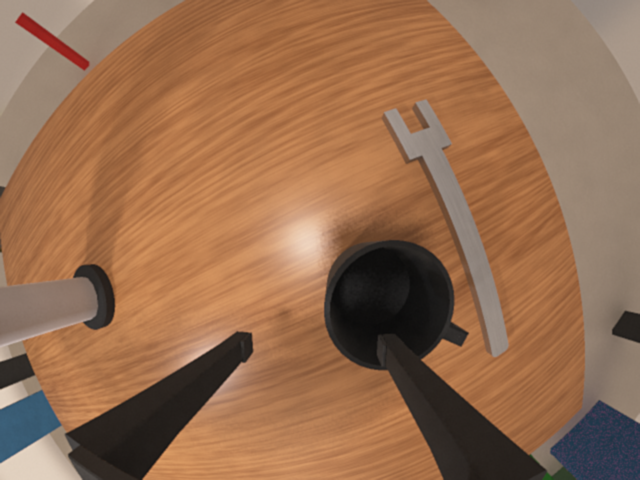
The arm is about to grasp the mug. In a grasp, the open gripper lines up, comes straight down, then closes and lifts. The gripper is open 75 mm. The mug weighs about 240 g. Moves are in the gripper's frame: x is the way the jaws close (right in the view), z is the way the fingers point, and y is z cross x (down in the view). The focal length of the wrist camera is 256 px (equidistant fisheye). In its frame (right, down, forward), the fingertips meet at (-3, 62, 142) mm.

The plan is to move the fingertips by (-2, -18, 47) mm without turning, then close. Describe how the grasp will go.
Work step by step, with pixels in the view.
Open fingertips: (267, 299) and (365, 299)
Their height above the table: 52 mm
Way in: clear.
The fingers overlap it by 42 mm from their tips.
Width at the pads: 3 mm
Once gripped, the pads press on it head-on.
Weight: about 240 g
Center of mass: (383, 296), 45 mm horizontally from the middle of where it's gripped
The pads can hold that.
Answer: It's held firmly, and lifts cleanly.

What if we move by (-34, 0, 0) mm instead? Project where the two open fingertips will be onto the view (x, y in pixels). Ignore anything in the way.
(204, 337) and (320, 345)

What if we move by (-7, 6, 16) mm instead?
(250, 341) and (362, 344)

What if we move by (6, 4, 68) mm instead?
(282, 318) and (370, 318)
